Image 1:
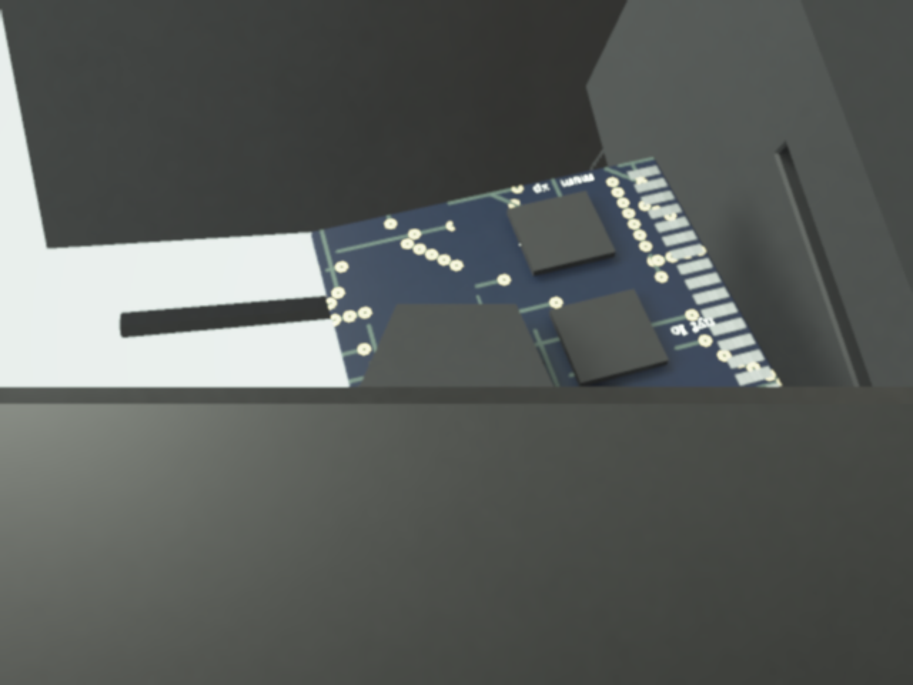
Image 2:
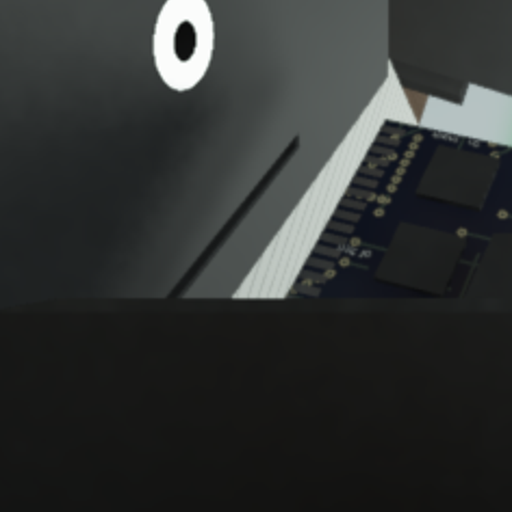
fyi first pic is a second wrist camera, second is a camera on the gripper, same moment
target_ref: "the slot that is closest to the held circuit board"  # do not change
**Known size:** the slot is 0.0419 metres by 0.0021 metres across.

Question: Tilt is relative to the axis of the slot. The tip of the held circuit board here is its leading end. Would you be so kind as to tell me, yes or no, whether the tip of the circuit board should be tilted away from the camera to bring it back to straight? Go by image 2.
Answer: No
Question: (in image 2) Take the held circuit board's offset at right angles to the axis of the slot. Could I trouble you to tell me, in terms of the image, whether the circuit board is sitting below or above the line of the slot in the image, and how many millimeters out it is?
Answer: Above, 3 mm
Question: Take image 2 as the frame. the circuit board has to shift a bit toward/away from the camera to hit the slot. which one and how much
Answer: toward, 2 mm
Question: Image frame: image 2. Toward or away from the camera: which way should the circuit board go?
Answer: Toward the camera
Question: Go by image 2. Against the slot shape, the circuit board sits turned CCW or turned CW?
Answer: CCW
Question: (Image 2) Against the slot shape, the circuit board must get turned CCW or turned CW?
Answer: CW
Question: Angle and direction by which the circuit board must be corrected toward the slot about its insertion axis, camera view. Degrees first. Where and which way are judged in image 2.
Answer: 14° clockwise
